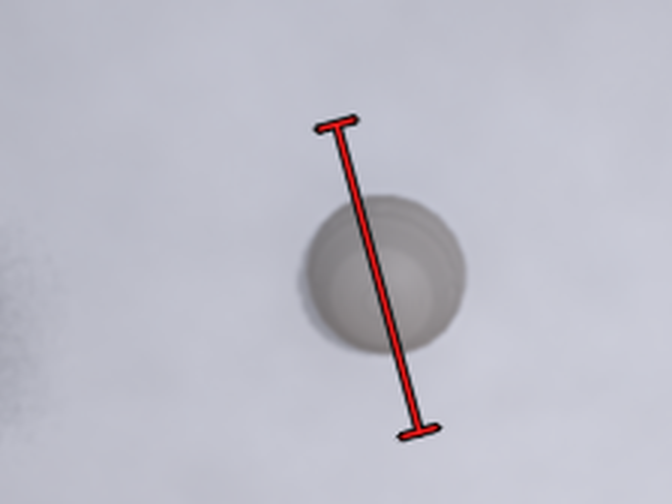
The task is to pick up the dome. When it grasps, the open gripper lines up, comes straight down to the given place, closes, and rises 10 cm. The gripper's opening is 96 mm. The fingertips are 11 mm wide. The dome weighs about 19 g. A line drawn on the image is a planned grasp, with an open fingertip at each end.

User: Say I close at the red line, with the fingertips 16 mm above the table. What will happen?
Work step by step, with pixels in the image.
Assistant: Open fingertips: (336, 124) and (419, 432)
Way in: clear.
The fingers overlap it by 9 mm from their tips.
They meet a corner or a slope.
That's too steep for friction to hold.
Answer: It slips out of the fingers as they lift.
